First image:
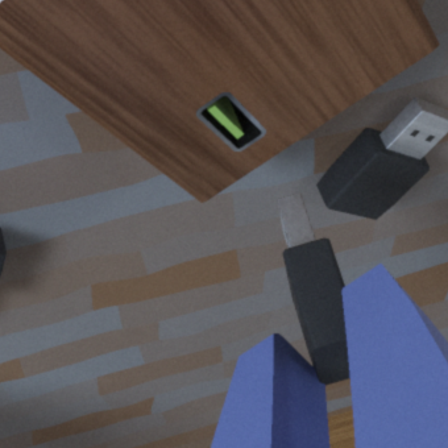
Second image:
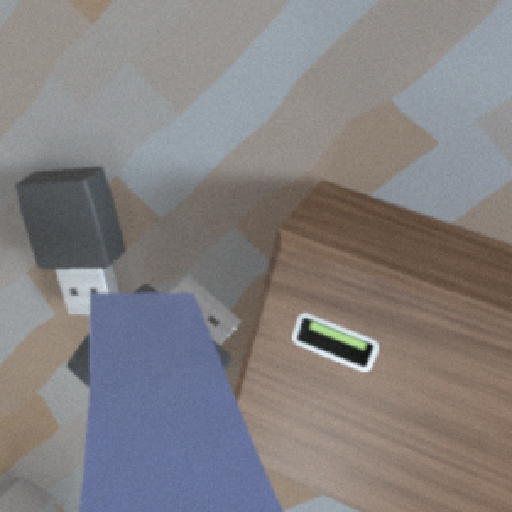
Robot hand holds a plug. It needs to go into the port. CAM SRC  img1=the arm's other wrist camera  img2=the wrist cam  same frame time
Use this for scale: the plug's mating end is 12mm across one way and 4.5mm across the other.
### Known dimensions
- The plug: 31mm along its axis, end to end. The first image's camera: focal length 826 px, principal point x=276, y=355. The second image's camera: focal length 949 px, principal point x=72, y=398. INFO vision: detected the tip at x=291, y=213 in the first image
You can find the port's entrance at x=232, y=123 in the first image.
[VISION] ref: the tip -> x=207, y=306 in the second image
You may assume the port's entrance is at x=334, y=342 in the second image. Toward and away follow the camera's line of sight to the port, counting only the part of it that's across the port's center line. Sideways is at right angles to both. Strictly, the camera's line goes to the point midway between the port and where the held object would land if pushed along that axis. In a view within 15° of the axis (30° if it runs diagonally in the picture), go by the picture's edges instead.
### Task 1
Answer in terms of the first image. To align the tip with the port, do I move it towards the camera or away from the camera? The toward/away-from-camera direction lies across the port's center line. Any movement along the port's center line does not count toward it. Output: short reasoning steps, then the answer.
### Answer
The first image: tip at x=291, y=213, port at x=232, y=123
The second image: tip at x=207, y=306, port at x=334, y=342
Let g be the gap along the axis, d the offset away from the first image's camera, and s the offset to the right in the first image
s ≈ 3.4 mm
In the first image it looks 18.9 mm out along the axis: 0.75 g + 0.66 d - 0.01 s = 18.9
In the second image it looks -20.9 mm across the axis (right is positive): -1.0 d - 0.06 s = -20.9
Solving: g = 7.0 mm, d = 20.7 mm
So: Towards

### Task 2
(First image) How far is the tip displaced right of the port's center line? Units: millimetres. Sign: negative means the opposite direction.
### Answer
3.4

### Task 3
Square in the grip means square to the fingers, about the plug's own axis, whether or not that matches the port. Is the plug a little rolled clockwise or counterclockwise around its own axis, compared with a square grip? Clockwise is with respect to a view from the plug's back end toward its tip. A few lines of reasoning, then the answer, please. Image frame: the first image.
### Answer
Across its tip, its midline runs from x=279, y=216 to x=303, y=209
Square in the fingers, that would run from x=281, y=219 to x=301, y=207
So it's rolled about 28° clockwise
So: Clockwise

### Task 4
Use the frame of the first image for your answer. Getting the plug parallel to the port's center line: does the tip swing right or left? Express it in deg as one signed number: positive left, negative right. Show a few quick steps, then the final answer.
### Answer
Tip at x=291, y=213
30 mm back along its center line: x=337, y=356
If it were straight, that would be at x=350, y=349
The difference has a component of 15.1 px left
At about 5.91 px/mm, that's 15.1 / 5.91 = 2.6 mm
Its back end leans asin(2.6 / 30) = 5° that way, so its tip points right
So: 5

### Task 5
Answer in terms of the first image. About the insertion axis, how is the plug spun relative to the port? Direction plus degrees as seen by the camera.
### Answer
CW 22°

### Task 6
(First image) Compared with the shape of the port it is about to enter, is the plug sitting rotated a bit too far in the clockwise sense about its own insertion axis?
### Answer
Yes

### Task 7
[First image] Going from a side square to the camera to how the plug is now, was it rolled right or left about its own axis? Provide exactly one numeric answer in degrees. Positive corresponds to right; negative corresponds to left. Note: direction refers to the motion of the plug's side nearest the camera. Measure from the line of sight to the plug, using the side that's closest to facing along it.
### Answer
4

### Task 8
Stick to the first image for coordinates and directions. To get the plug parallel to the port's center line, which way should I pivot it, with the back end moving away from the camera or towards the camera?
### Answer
Towards

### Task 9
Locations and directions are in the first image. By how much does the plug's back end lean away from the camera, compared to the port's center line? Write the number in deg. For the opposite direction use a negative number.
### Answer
2

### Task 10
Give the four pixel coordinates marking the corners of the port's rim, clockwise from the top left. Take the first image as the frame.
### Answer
x=199, y=112, x=225, y=94, x=263, y=132, x=238, y=149

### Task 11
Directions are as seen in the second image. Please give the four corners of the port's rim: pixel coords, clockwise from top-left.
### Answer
x=303, y=316, x=375, y=344, x=366, y=368, x=295, y=340

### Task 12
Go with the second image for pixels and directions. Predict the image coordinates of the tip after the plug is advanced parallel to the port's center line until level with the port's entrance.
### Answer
x=224, y=287

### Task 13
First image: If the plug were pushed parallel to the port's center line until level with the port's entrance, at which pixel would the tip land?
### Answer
x=279, y=184

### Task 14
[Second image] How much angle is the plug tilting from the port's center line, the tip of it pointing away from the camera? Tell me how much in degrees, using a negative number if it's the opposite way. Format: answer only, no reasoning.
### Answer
5

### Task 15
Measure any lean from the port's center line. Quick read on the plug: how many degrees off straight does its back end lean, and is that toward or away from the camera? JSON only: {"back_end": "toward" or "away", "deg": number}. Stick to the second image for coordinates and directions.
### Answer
{"back_end": "toward", "deg": 5}
